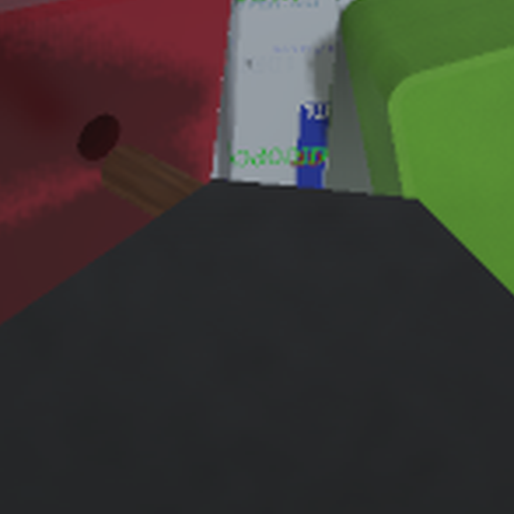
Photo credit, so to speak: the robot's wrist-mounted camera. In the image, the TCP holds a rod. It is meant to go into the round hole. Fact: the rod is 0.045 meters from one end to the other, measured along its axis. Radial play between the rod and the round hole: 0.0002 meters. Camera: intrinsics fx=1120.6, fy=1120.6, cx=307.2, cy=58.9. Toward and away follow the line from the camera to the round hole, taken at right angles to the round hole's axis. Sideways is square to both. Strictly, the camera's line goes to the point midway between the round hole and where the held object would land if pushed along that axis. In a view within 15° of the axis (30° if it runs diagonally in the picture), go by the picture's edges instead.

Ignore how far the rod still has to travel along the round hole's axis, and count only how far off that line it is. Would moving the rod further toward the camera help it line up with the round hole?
No

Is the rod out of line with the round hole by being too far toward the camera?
Yes
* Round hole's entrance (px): (99, 137)
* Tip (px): (117, 165)
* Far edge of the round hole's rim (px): (113, 148)
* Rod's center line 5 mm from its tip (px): (148, 182)
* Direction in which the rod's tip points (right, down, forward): [-0.74, -0.30, 0.60]
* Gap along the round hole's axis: 5.9 mm
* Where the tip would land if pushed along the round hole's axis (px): (85, 142)
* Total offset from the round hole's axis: 1.8 mm
